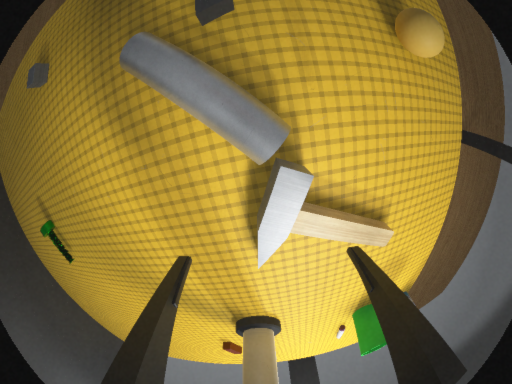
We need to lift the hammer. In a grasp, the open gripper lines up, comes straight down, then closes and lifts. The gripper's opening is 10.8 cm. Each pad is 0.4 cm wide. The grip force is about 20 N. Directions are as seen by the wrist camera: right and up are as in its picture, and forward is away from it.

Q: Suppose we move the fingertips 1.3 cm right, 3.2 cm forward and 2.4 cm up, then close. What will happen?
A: The fingers miss it, and close on air.

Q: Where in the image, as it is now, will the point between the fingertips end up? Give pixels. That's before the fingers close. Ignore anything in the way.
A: (284, 215)

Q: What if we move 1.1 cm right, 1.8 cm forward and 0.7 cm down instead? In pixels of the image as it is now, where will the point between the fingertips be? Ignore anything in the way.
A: (283, 256)

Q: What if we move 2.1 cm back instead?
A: (275, 271)

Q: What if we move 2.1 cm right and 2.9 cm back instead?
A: (318, 275)

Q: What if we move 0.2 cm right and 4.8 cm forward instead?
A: (269, 238)
